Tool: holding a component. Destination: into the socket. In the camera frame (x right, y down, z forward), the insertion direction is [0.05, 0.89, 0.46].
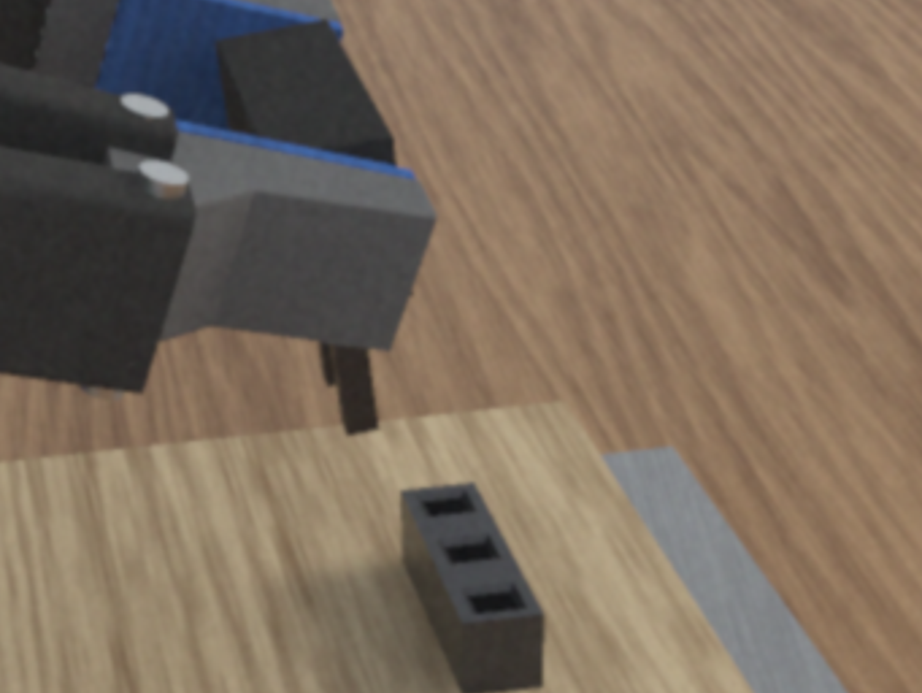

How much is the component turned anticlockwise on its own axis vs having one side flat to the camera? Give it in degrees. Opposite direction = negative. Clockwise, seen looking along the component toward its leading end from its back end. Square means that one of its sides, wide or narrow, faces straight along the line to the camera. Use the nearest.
7

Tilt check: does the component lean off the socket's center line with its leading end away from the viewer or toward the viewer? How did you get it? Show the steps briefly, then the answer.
Leading end at [340, 377]
30 mm back along its center line: [304, 129]
If it were straight, that would be at [332, 122]
The difference has a component of 5.0 px toward the viewer
At about 3.09 px/mm, that's 5.0 / 3.09 = 1.6 mm
Its back end leans asin(1.6 / 30) = 3° that way, so its leading end points away from the viewer
=> away

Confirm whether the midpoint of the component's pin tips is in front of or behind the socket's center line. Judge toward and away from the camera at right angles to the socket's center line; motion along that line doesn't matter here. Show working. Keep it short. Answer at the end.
Leading end at [340, 377], socket at [468, 548]
Gap along the axis ≈ 24.2 mm
Pushed straight in, it lands at [345, 565]
Its miss has a component of 15.3 px toward the viewer
Scale that way ≈ 4.11 px/mm
Offset = 15.3 / 4.11 = 3.7 mm
=> in front

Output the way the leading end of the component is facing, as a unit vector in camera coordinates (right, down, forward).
[0.15, 0.86, 0.50]

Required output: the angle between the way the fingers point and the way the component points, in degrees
66
